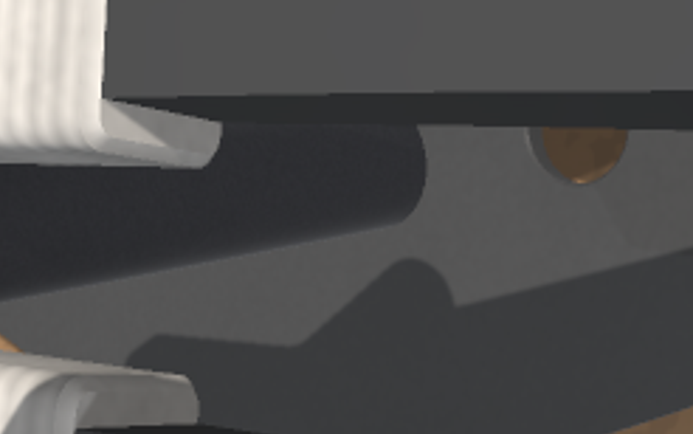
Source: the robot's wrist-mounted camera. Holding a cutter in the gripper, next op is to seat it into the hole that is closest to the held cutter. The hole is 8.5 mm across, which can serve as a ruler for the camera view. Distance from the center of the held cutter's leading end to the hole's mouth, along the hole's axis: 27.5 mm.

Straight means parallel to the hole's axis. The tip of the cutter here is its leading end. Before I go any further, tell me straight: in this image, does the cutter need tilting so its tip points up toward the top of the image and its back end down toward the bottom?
No
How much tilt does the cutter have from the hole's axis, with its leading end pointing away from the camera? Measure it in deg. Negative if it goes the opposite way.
-6.6
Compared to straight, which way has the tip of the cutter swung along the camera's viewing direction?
Toward the camera
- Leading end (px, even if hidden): (383, 160)
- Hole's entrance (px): (575, 125)
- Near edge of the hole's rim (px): (625, 130)
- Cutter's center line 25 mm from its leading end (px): (64, 209)
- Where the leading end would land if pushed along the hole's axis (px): (574, 175)
